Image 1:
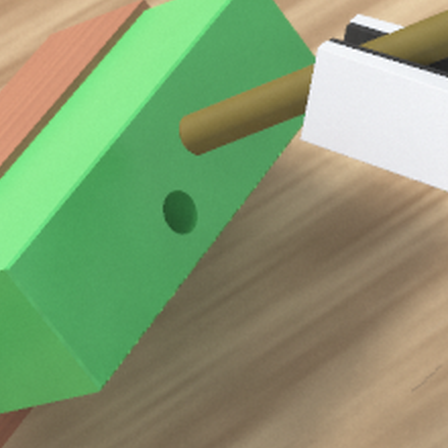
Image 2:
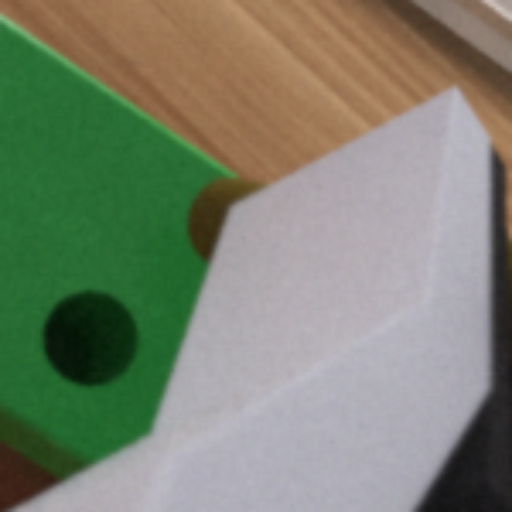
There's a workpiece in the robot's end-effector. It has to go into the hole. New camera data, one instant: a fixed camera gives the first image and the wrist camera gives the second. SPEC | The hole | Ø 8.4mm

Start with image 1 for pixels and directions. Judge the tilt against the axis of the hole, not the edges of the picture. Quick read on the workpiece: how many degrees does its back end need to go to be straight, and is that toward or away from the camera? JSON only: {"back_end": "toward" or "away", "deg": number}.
{"back_end": "toward", "deg": 18.6}
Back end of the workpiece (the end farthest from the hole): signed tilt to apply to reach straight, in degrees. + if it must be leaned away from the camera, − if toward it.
-18.6°
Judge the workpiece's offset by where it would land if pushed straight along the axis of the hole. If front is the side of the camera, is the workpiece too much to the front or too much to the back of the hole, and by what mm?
Too much to the front, 2.9 mm.
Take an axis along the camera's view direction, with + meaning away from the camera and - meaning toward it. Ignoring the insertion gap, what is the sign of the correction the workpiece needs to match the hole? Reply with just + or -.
+
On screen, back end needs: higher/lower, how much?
Lower, 3.9°
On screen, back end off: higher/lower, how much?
Higher, 3.9°
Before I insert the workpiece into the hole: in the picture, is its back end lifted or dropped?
Lifted
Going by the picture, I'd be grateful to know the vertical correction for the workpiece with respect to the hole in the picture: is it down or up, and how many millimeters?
Down, 12.8 mm
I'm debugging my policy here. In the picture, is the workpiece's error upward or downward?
Upward
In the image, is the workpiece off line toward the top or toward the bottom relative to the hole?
Toward the top
